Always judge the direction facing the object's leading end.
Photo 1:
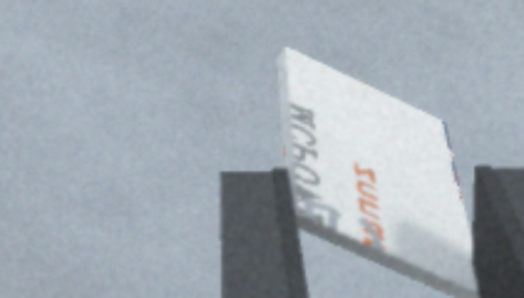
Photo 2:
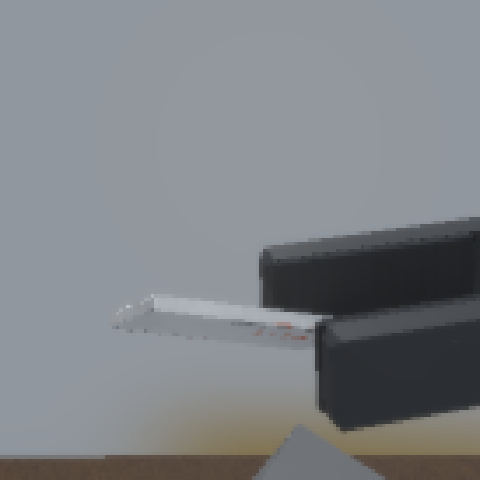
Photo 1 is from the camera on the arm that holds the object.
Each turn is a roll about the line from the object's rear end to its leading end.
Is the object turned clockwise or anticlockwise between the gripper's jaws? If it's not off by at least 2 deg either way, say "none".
anticlockwise
